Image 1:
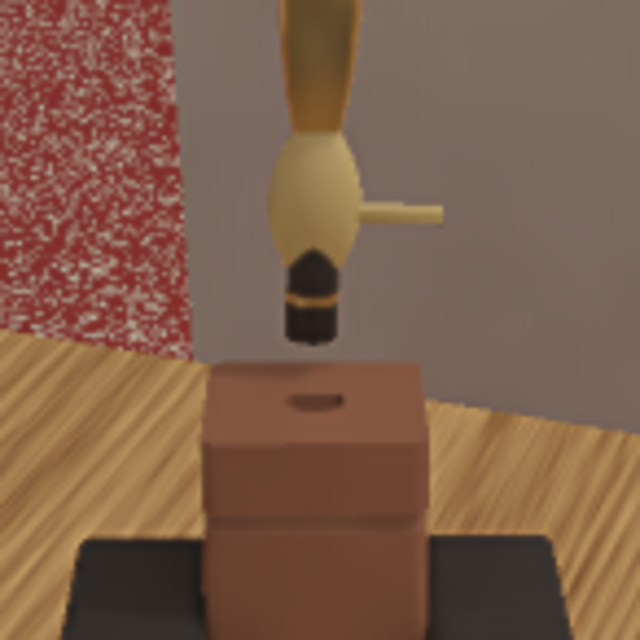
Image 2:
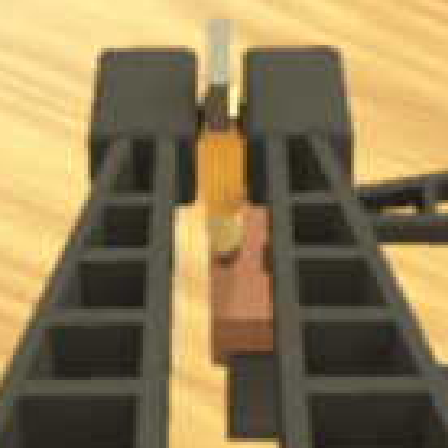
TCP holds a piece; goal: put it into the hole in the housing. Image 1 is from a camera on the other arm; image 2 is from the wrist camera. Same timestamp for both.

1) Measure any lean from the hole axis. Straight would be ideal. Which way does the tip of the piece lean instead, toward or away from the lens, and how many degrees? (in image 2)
Toward the lens, 2°
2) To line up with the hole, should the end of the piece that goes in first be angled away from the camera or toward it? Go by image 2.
away
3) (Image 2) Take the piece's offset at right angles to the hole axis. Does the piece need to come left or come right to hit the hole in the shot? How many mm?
Right, 6 mm
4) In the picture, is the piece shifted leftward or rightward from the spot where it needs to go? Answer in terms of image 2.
It's shifted leftward.
